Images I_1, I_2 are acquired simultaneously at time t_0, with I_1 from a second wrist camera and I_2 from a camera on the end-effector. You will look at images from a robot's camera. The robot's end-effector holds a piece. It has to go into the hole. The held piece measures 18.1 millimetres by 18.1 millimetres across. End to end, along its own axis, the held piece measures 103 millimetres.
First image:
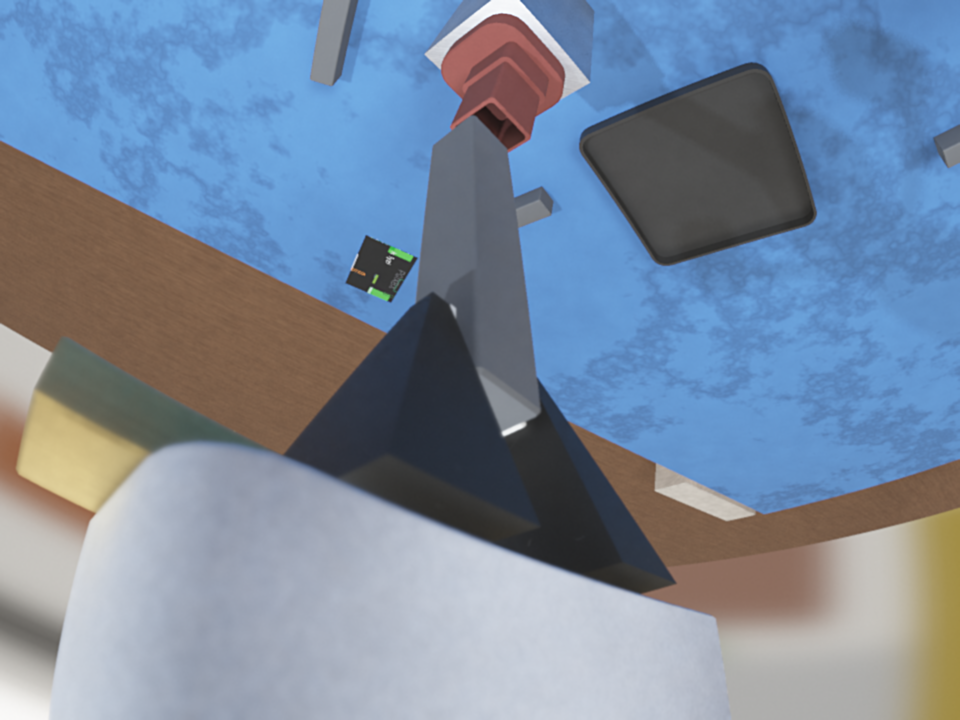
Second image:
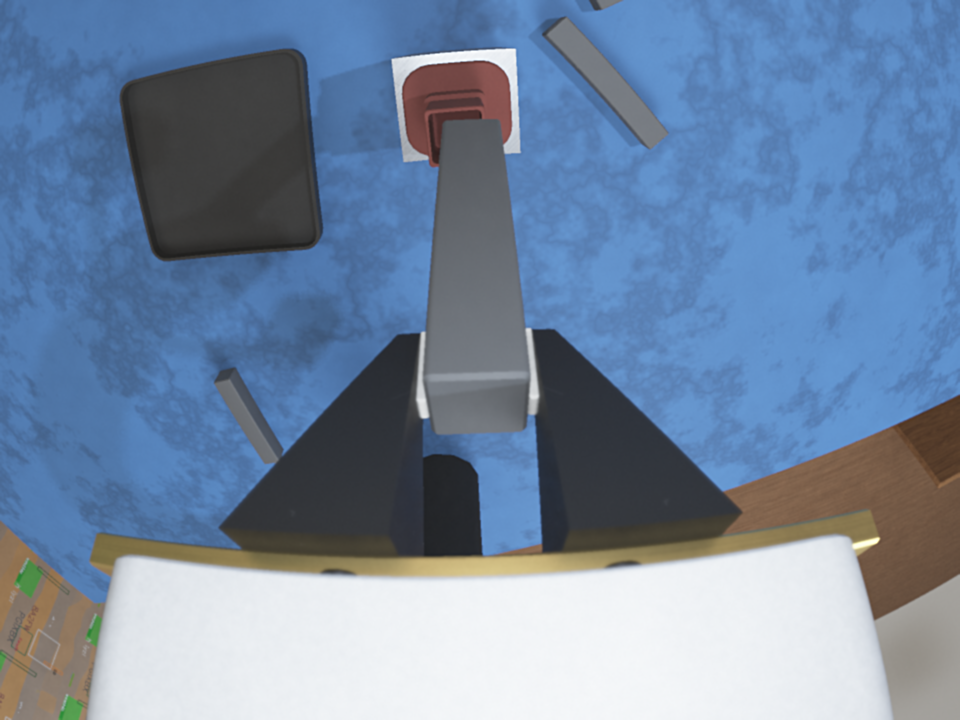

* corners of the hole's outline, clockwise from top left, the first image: (452, 127), (491, 100), (527, 138), (488, 162)
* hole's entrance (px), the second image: (456, 136)
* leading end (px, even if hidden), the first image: (470, 148)
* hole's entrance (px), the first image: (489, 132)
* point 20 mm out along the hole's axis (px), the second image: (456, 148)
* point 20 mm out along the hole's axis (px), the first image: (478, 165)
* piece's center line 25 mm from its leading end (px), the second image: (473, 181)
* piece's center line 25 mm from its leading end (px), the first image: (470, 186)
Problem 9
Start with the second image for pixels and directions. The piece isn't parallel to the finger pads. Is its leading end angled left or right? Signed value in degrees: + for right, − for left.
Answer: 0
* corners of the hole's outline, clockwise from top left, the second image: (427, 113), (481, 109), (484, 160), (432, 164)
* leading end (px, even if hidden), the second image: (472, 143)
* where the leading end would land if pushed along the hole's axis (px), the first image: (479, 123)
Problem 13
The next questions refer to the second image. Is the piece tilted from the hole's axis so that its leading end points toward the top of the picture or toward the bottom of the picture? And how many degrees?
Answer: 15 degrees up
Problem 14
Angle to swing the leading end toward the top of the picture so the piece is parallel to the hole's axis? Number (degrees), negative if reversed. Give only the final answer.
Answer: -15
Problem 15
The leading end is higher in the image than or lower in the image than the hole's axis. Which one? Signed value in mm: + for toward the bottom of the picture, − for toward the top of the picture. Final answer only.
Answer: -0.6
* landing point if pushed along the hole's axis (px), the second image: (471, 135)
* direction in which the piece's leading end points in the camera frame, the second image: [-0.02, -0.77, 0.64]
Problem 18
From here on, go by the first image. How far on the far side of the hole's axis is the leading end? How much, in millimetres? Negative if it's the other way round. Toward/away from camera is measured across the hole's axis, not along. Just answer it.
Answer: -2.5
